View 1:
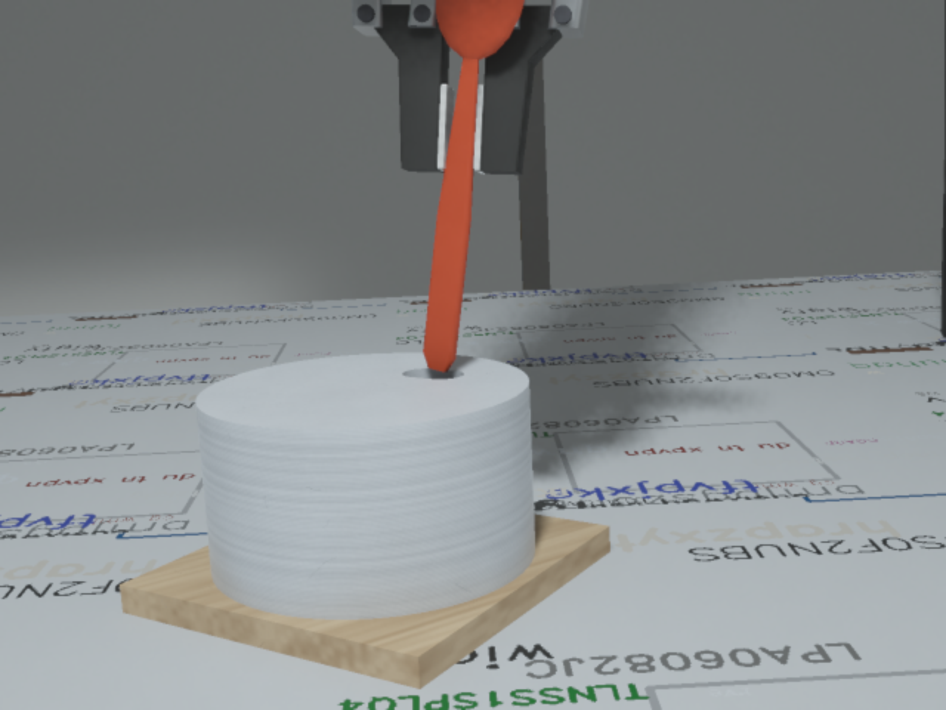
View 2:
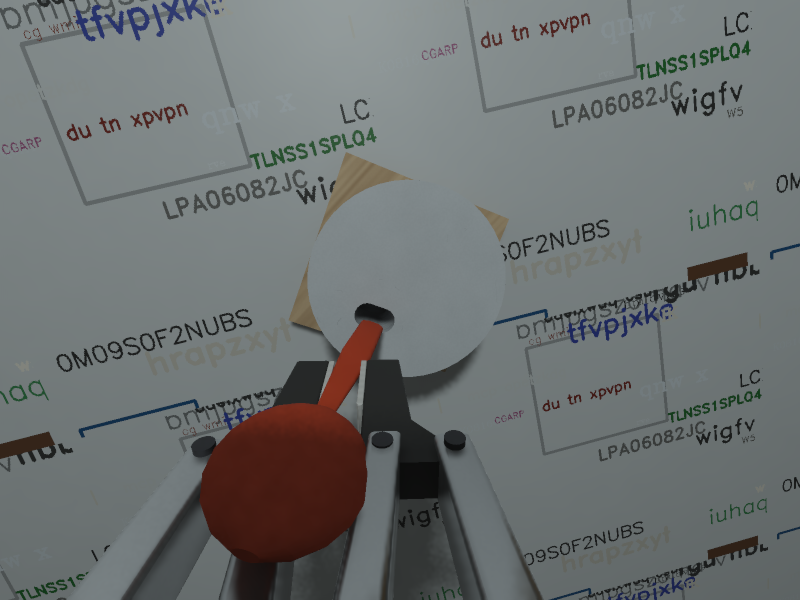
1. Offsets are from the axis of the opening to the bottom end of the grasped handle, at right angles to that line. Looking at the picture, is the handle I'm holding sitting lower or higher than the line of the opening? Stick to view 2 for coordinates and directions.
lower
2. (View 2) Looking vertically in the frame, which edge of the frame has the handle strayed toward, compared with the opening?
The bottom edge
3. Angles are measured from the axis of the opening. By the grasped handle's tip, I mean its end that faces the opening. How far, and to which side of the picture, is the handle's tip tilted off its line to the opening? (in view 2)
9° to the right
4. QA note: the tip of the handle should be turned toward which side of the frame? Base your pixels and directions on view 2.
Left
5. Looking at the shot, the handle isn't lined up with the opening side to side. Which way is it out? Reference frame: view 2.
Left
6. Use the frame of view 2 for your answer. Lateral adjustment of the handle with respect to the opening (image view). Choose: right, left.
Right
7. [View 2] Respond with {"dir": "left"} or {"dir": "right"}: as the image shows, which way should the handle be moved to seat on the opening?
{"dir": "right"}
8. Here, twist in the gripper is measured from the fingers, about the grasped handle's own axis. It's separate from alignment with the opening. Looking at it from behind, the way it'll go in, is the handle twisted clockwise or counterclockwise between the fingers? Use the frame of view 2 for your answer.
clockwise
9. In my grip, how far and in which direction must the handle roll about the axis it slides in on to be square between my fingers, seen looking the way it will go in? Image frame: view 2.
20° counterclockwise
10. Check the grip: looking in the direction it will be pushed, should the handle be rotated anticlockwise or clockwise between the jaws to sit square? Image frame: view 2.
It should be rotated anticlockwise between the jaws.
